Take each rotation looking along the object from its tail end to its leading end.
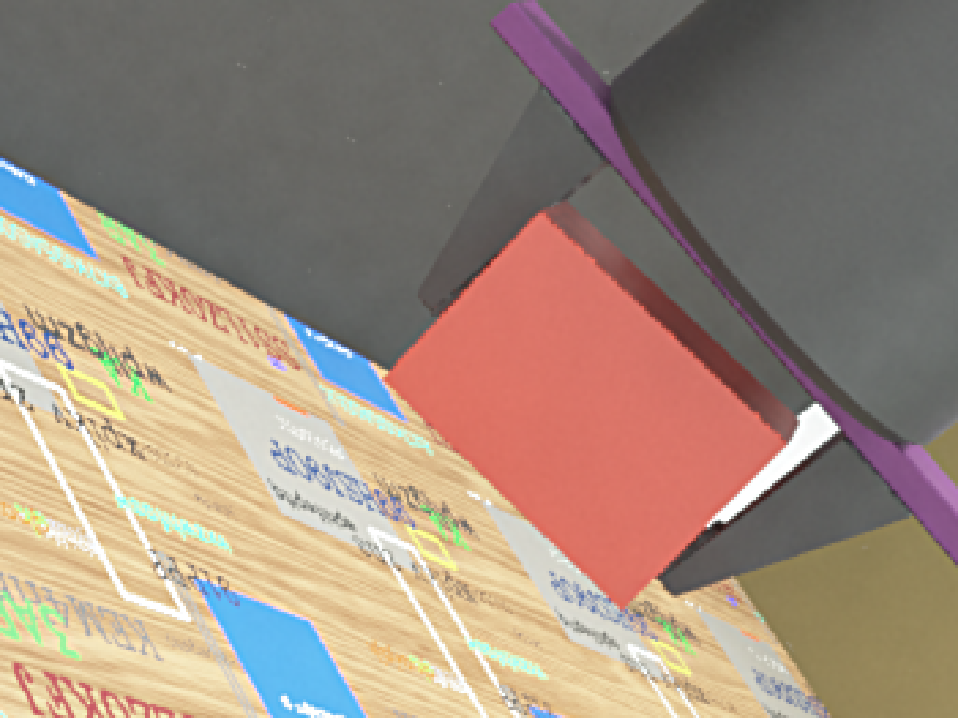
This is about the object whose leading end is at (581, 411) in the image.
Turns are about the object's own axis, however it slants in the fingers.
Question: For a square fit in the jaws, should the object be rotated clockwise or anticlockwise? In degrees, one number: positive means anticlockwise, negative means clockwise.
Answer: 6
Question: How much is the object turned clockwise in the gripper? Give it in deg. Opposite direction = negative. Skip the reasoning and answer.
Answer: 6
